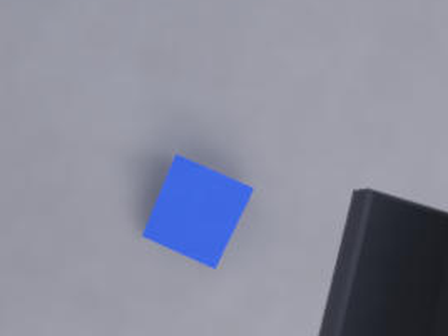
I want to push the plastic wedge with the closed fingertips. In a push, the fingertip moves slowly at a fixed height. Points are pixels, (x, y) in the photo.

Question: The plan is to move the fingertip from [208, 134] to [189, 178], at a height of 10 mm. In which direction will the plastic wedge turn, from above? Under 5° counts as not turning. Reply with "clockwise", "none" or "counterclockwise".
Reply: counterclockwise
